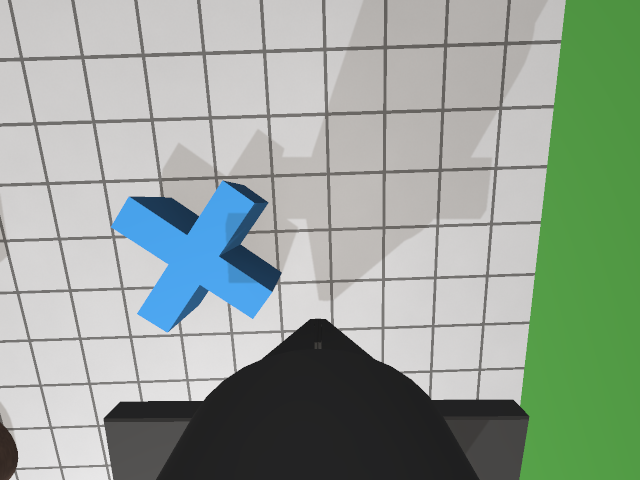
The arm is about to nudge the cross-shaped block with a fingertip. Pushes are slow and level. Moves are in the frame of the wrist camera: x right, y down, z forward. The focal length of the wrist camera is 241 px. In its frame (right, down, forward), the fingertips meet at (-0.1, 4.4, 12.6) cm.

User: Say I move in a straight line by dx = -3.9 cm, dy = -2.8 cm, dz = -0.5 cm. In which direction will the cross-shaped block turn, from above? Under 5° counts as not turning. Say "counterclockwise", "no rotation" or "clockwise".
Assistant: no rotation

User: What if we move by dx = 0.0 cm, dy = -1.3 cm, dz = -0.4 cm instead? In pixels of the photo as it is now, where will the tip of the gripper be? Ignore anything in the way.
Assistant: (317, 301)

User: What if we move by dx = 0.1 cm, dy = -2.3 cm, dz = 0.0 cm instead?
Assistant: (320, 280)
